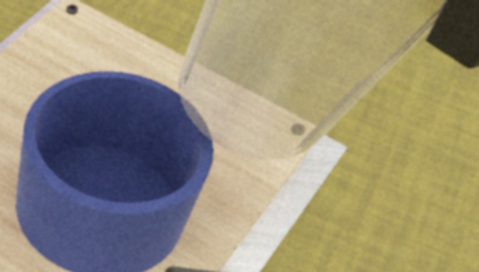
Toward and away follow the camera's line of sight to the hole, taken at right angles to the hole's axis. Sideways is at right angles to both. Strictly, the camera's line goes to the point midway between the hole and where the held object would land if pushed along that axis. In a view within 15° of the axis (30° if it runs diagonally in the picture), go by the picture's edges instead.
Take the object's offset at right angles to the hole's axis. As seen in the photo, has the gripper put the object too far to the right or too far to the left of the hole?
It has put it too far to the right.
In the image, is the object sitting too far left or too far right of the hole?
Right
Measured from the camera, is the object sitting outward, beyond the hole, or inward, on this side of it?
Outward
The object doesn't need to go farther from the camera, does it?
No, it doesn't.
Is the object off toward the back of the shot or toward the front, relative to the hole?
Toward the back
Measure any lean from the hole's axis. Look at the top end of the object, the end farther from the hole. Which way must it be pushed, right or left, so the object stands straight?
Left
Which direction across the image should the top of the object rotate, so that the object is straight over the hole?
Left
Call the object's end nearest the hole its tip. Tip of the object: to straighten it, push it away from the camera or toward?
Toward
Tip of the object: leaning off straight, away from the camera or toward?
Away
